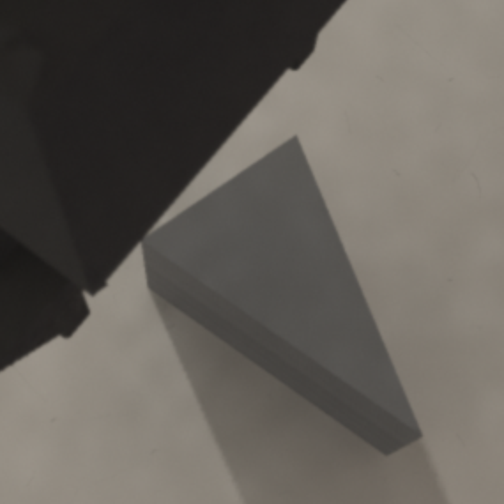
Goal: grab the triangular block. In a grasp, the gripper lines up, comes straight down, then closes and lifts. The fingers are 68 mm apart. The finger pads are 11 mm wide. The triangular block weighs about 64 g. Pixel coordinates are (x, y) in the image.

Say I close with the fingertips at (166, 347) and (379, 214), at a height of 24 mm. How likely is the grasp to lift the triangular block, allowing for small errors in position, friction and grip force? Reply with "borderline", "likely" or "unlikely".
likely
